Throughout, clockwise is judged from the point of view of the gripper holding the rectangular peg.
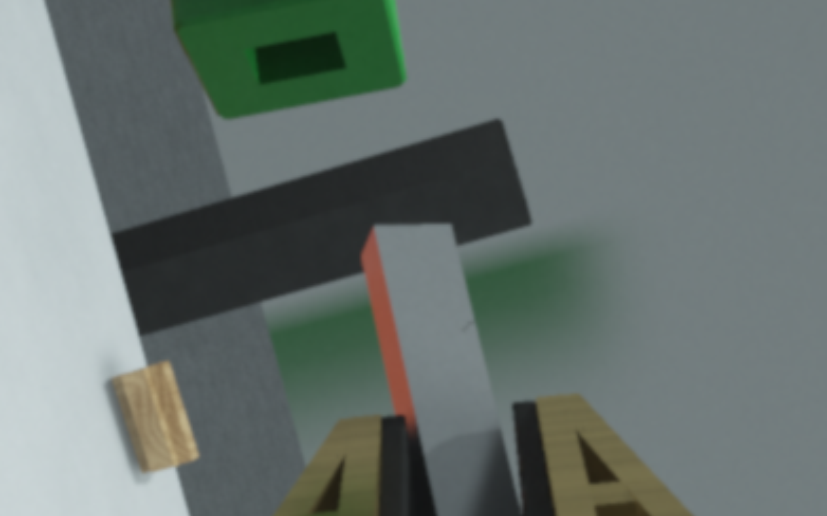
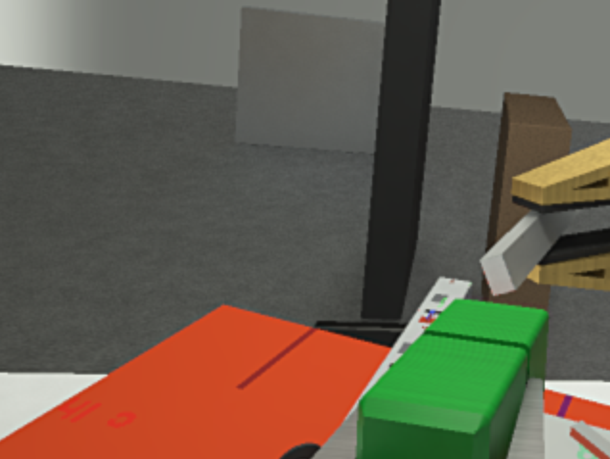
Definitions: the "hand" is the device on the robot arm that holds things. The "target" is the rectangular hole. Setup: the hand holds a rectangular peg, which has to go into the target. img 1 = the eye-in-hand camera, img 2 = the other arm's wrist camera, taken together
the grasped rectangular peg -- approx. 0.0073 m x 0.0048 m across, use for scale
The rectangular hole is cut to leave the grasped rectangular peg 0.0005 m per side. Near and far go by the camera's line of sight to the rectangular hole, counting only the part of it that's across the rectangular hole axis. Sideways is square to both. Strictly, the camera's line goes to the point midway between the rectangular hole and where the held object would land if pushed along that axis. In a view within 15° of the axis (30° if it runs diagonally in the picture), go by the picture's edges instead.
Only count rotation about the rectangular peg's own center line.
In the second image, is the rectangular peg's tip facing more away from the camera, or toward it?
Toward

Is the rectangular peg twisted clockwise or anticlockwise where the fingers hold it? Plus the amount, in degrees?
21° clockwise
